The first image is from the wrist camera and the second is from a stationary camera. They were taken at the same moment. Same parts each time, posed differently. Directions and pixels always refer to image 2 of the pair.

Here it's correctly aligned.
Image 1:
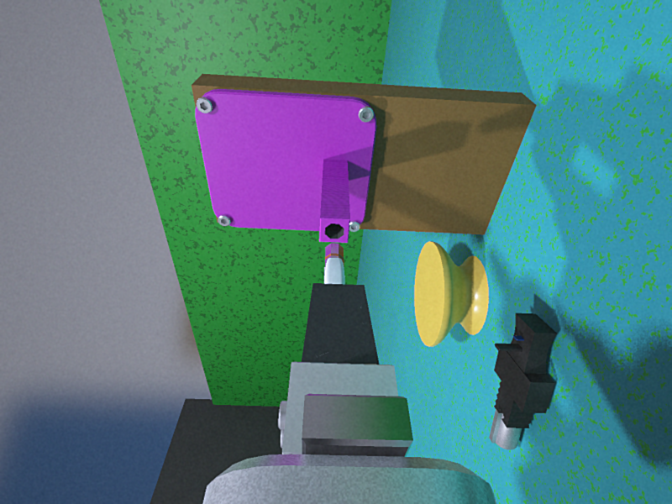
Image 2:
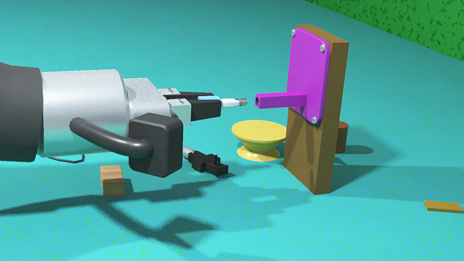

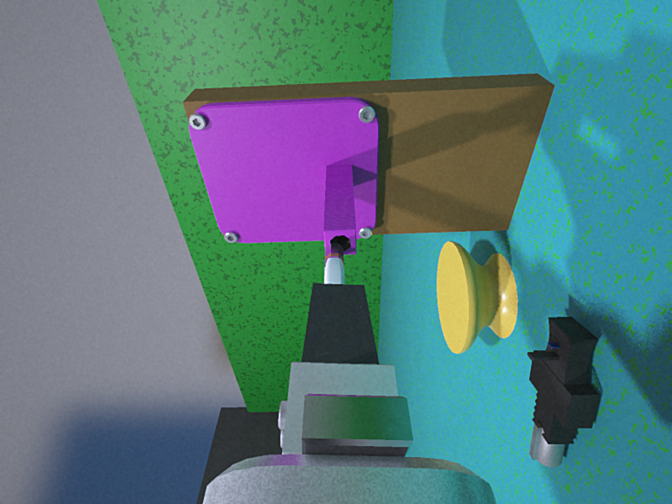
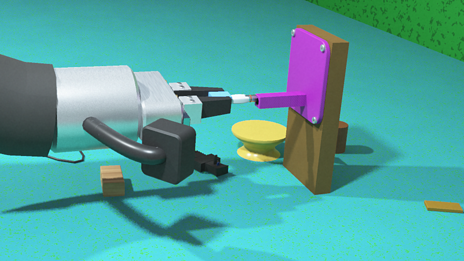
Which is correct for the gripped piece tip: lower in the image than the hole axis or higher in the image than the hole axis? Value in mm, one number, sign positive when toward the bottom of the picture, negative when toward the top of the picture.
-3.1

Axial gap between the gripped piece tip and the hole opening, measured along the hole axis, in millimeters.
0.1 mm
